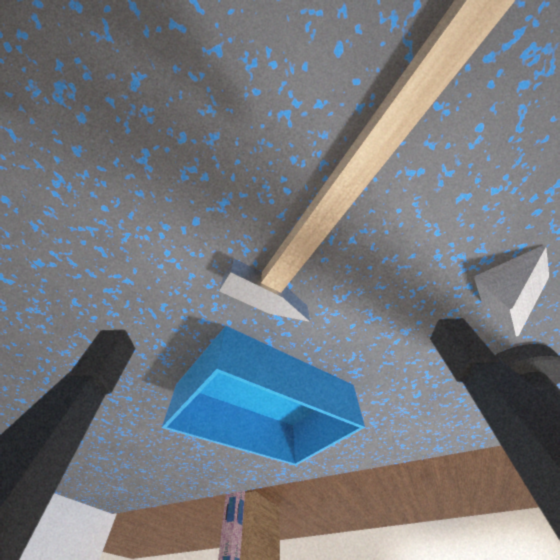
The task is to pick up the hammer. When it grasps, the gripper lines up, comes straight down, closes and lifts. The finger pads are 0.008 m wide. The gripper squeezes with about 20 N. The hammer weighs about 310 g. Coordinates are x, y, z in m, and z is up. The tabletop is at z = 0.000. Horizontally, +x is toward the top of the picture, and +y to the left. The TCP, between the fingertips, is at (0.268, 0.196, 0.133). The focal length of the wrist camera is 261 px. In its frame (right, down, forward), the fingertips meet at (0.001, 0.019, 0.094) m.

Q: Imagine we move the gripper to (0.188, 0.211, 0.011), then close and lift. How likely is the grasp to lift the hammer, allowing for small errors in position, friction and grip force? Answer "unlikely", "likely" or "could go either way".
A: likely
